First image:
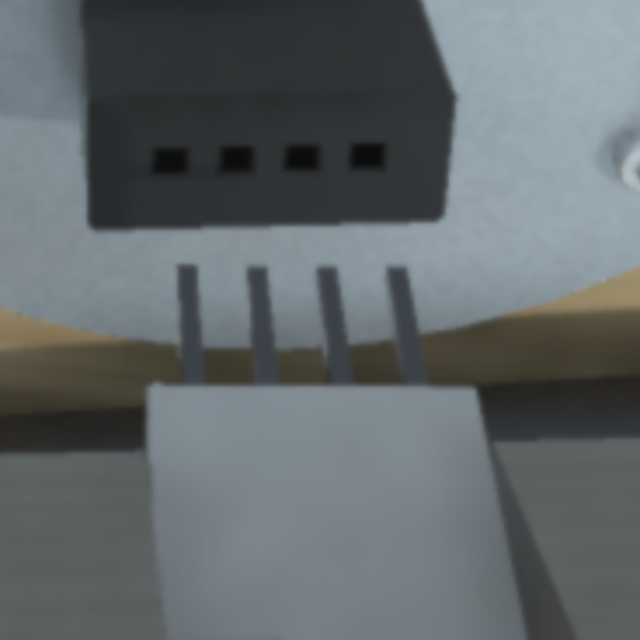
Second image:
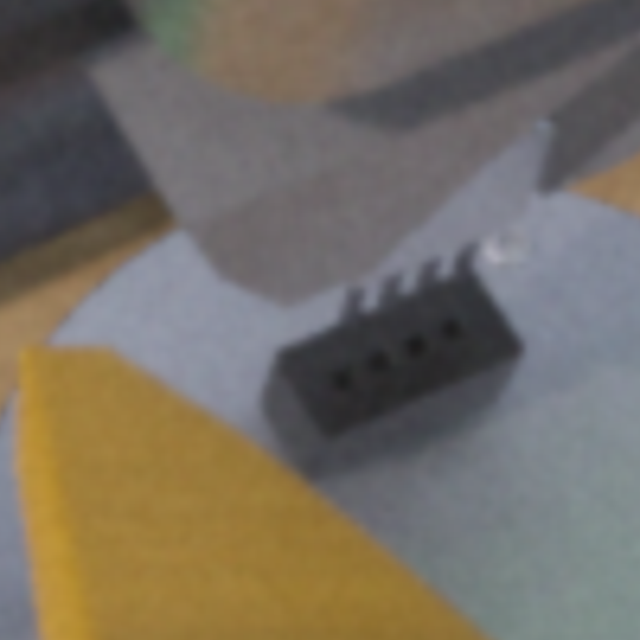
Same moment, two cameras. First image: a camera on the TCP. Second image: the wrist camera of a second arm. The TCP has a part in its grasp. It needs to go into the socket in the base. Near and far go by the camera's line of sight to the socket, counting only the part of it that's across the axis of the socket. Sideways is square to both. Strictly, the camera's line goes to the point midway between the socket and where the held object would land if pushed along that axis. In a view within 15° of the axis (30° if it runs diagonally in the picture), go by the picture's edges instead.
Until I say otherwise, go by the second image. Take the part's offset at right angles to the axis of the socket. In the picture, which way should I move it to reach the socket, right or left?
right
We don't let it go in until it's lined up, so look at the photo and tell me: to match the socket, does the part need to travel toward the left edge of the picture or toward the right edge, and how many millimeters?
Toward the right edge, 1.3 mm
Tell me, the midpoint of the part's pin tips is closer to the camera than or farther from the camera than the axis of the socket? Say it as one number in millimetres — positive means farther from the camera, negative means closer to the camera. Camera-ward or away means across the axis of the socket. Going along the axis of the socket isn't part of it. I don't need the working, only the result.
0.7
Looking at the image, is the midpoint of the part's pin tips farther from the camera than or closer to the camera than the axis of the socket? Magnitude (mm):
farther, 0.7 mm
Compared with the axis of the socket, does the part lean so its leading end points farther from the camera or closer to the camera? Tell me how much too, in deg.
closer, 6 degrees
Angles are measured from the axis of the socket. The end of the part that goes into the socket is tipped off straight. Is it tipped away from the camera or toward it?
toward
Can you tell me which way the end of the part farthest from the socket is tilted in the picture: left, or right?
Left
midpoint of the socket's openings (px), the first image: (269, 160)
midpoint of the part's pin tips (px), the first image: (291, 272)
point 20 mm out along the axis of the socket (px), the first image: (325, 436)
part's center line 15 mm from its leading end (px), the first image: (320, 526)
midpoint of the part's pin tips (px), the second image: (404, 299)
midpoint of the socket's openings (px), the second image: (399, 351)
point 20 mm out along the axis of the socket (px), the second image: (448, 240)
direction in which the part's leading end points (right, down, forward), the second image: [0.04, 0.60, 0.80]
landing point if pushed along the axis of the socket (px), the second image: (387, 337)
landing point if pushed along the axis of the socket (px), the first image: (272, 183)
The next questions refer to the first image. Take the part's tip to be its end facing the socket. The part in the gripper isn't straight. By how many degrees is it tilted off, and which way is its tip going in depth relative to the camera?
6°, tip toward the camera
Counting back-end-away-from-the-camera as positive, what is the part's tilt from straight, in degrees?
6 degrees
